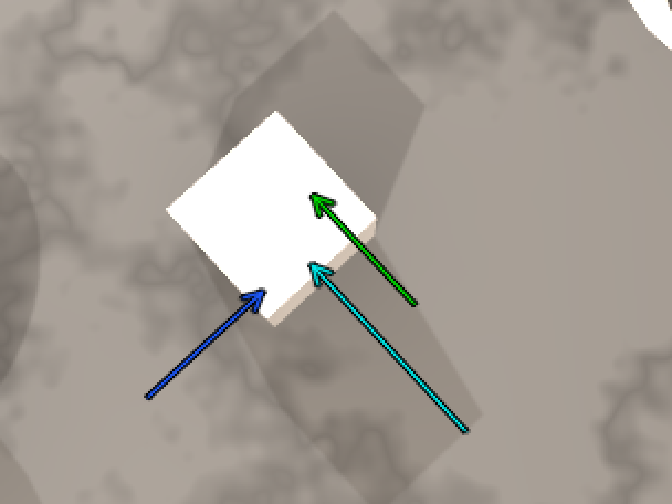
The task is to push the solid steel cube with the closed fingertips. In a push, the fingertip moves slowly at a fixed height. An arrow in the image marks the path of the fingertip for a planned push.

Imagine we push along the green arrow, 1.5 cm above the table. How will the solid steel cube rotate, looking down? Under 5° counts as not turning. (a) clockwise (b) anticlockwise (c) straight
b
